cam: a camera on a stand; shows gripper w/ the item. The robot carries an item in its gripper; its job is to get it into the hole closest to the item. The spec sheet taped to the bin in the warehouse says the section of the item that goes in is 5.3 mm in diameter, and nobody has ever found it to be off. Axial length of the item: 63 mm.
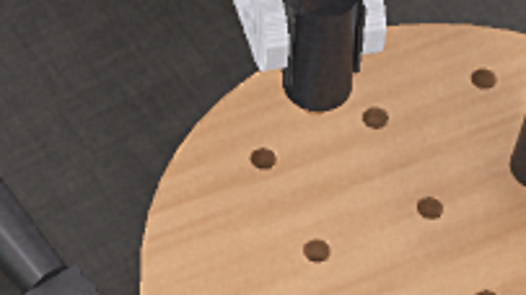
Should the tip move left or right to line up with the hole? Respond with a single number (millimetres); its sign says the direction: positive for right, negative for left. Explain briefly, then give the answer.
Tip at [314, 105], hole at [317, 250]
Gap along the axis ≈ 51.7 mm
Pushed straight in, it lands at [297, 245]
Its miss has a component of 20.0 px left
Scale that way ≈ 4.49 px/mm
Offset = 20.0 / 4.49 = 4.5 mm
=> 4.5

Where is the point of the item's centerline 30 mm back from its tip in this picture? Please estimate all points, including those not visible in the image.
[326, 12]

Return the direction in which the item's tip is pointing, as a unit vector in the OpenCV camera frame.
[-0.08, 0.48, 0.87]

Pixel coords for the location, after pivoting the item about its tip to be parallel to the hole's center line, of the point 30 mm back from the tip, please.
[326, 12]

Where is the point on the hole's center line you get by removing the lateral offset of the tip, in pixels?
[336, 110]
